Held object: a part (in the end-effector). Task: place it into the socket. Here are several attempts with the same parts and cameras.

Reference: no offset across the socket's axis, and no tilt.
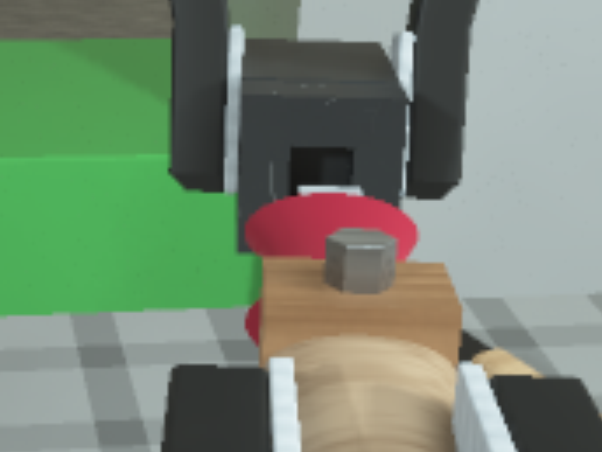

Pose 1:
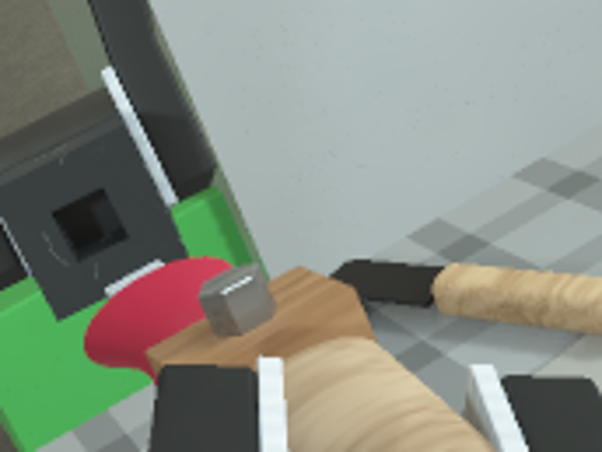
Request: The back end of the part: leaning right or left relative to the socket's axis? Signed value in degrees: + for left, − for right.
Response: -12

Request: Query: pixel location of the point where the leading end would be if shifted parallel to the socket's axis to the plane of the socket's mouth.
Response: (124, 230)

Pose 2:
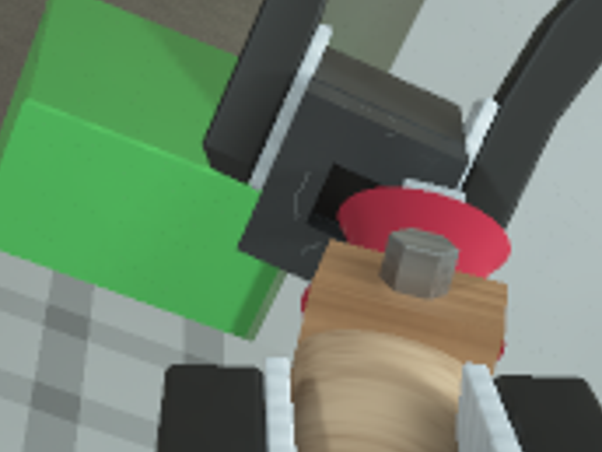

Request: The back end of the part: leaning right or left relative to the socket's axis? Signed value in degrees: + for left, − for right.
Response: 4

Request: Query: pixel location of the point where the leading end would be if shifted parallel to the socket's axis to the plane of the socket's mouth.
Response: (428, 208)

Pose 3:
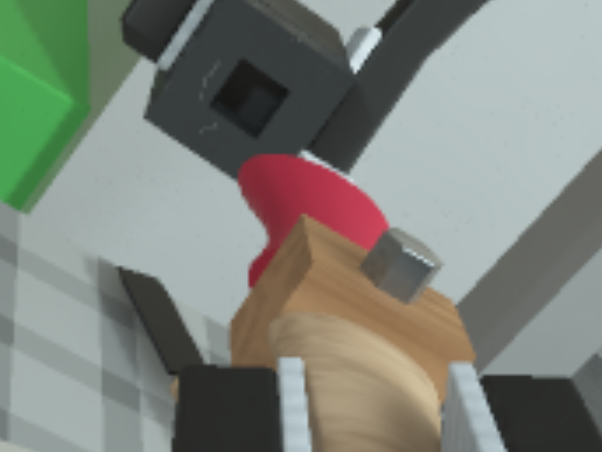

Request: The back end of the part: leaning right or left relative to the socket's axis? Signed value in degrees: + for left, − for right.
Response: -2

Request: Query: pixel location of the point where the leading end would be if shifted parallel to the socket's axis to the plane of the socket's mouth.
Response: (300, 124)

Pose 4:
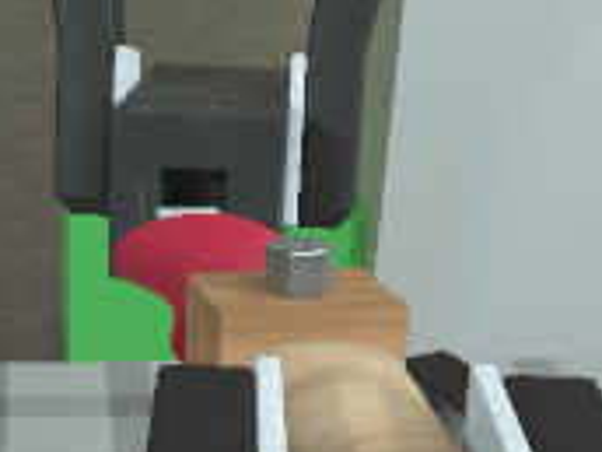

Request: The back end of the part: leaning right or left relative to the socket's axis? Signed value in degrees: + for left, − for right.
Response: -20

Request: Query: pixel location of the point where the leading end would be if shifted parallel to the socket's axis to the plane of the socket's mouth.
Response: (192, 217)
